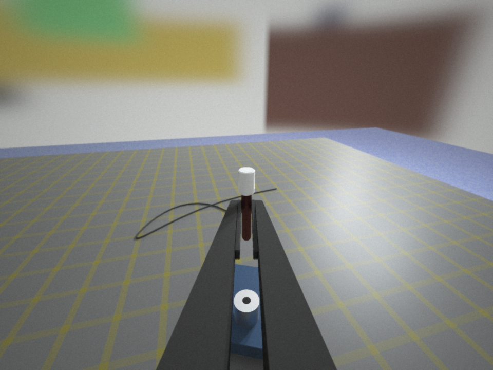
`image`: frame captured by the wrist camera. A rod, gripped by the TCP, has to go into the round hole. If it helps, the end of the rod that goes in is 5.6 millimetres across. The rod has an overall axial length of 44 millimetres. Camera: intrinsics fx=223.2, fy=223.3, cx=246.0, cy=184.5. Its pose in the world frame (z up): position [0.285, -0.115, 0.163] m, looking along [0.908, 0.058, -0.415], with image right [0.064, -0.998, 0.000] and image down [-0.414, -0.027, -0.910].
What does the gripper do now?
It's lined up and straight, so guide it straight in.
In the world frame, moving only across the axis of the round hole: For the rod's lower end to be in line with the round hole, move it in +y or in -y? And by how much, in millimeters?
0 mm
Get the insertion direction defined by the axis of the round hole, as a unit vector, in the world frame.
[0.00, 0.00, -1.00]
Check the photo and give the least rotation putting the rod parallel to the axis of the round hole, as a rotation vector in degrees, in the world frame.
[0, 1, 0]
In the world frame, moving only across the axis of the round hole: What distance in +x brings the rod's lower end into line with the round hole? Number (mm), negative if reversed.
0
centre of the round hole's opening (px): (246, 300)
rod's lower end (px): (246, 239)
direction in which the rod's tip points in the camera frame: [0.00, 0.90, 0.43]
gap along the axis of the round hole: 52 mm
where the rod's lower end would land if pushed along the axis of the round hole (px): (246, 300)
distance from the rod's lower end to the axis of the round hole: 0 mm
